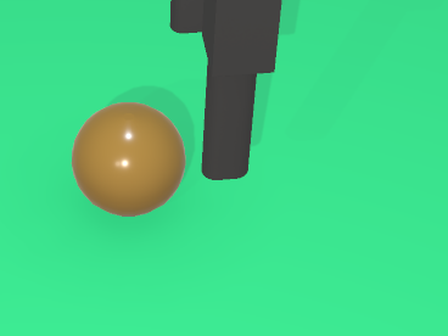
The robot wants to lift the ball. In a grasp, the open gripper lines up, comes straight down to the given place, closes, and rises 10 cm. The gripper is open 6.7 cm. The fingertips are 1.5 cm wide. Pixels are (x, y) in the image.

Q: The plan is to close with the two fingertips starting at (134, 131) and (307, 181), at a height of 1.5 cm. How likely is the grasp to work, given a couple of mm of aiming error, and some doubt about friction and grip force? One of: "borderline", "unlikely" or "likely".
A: unlikely
